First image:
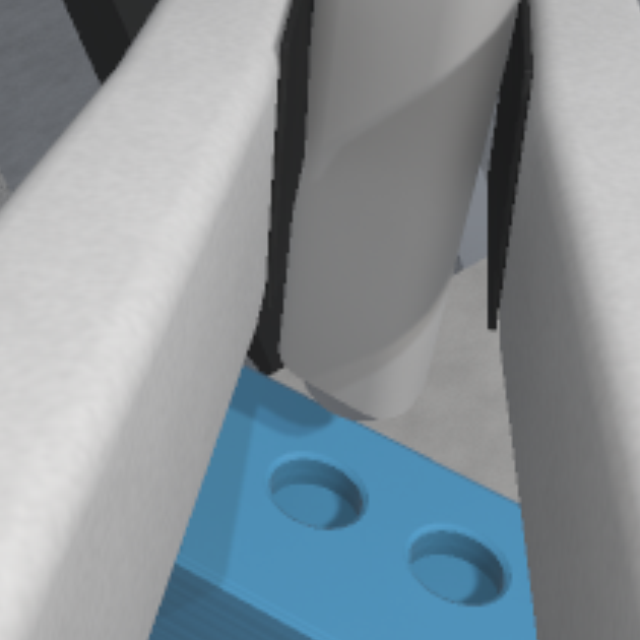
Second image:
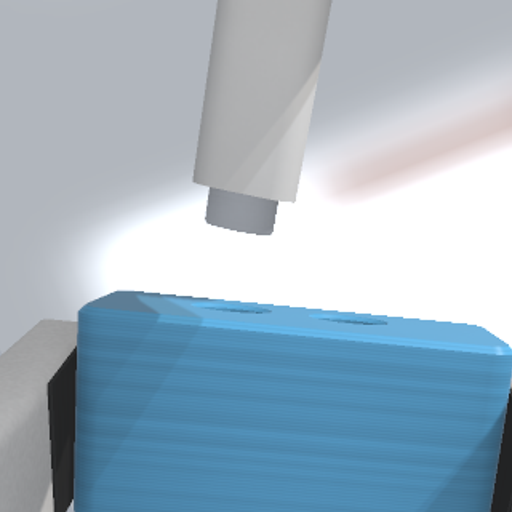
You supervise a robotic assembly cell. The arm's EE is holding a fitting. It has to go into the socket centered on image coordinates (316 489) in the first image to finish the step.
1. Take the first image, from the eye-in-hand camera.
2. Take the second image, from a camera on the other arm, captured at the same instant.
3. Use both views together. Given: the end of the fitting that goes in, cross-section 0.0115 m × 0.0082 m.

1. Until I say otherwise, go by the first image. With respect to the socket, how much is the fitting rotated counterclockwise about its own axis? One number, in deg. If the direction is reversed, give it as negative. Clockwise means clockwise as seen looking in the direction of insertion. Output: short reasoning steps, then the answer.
Across its tip, its midline runs from [308, 365] to [388, 409]
Matched to the socket, that would run from [308, 365] to [388, 409]
So it's rolled about 0°
Answer: 0

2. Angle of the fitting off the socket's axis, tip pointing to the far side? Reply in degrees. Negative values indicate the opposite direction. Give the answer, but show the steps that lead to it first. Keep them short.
If it were straight, the fitting would be seen about 36° from end-on
It's seen about 29° from end-on
Its back end leans 36 - 29 = 7° to the near side, so its tip points to the far side
Answer: +7

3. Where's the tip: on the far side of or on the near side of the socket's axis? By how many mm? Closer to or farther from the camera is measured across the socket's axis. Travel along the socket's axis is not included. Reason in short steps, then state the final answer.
The first image: tip at [348, 387], socket at [316, 489]
The second image: tip at [238, 228], socket at [231, 307]
Let g be the gap along the axis, d the offset away from the first image's camera, and s the offset to the right in the first image
s ≈ 2.9 mm
In the first image it looks 11.8 mm out along the axis: 0.54 g + 0.84 d - 0.01 s = 11.8
In the second image it looks 13.1 mm out along the axis: 0.99 g + 0.11 d + 0.05 s = 13.1
Solving: g = 12.4 mm, d = 6.1 mm
Answer: 6.1 mm to the far side

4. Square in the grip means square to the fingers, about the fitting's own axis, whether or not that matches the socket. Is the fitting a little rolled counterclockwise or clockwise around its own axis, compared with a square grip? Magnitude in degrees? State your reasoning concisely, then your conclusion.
Across its tip, its midline runs from [308, 365] to [388, 409]
Square in the fingers, that would run from [302, 382] to [394, 392]
So it's rolled about 25° clockwise
Answer: 25 degrees clockwise
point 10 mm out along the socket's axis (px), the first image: [319, 441]
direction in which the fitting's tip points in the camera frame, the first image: [-0.15, 0.61, 0.78]
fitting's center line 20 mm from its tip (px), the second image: [258, 102]
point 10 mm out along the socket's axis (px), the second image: [235, 245]
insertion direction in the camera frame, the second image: [-0.10, 0.96, 0.26]
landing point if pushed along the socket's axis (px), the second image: [233, 303]
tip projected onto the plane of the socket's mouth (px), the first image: [343, 448]

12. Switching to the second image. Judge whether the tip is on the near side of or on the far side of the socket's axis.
far side

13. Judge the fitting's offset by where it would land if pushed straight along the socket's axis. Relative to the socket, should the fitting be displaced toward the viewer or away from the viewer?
Toward the viewer
